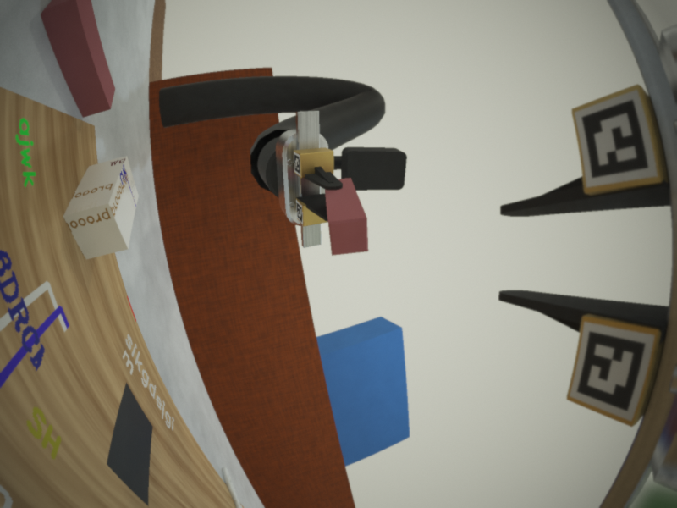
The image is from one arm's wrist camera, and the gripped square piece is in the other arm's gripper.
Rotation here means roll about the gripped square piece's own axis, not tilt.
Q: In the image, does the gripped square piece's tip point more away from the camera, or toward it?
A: toward
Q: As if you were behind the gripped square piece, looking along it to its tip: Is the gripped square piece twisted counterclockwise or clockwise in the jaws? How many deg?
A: clockwise, 5.0°
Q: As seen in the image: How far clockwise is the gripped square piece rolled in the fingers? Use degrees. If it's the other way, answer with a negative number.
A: -5.0
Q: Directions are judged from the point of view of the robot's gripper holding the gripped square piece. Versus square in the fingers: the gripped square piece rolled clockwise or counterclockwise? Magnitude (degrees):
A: clockwise, 5.0°
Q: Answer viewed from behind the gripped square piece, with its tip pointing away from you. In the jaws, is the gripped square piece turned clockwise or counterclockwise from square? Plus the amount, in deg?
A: clockwise, 5.0°
